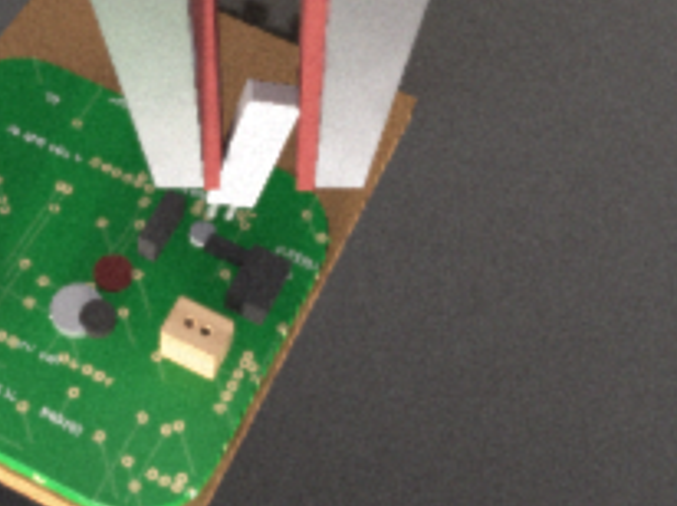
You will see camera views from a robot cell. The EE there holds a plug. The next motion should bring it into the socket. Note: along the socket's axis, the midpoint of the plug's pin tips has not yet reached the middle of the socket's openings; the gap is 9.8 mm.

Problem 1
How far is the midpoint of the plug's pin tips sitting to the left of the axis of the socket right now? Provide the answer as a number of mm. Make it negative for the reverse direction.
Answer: -1.3

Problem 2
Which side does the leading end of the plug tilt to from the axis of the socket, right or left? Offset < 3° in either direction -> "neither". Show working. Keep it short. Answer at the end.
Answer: Leading end at (219, 215)
30 mm back along its center line: (270, 101)
If it were straight, that would be at (235, 87)
The difference has a component of 36.9 px right
At about 8.54 px/mm, that's 36.9 / 8.54 = 4.3 mm
Its tail end leans asin(4.3 / 30) = 8° that way, so its leading end points left
=> Left

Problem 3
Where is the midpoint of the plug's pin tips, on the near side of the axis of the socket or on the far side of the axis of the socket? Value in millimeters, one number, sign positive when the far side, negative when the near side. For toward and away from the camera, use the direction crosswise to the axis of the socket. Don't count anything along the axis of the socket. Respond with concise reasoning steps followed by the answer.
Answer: Leading end at (219, 215), socket at (197, 326)
Gap along the axis ≈ 9.8 mm
Pushed straight in, it lands at (215, 249)
Its miss has a component of 78.7 px to the far side
Scale that way ≈ 6.25 px/mm
Offset = 78.7 / 6.25 = 12.6 mm
=> 12.6

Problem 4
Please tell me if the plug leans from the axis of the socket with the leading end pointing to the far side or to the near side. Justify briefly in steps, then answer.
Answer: Leading end at (219, 215)
30 mm back along its center line: (270, 101)
If it were straight, that would be at (235, 87)
The difference has a component of 8.3 px to the near side
At about 6.89 px/mm, that's 8.3 / 6.89 = 1.2 mm
Its tail end leans asin(1.2 / 30) = 2° that way, so its leading end points to the far side
=> Far side
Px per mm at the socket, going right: 7.1
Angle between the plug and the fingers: 15°
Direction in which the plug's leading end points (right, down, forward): [-0.23, 0.46, 0.86]
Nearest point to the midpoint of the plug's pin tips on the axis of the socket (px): (201, 295)
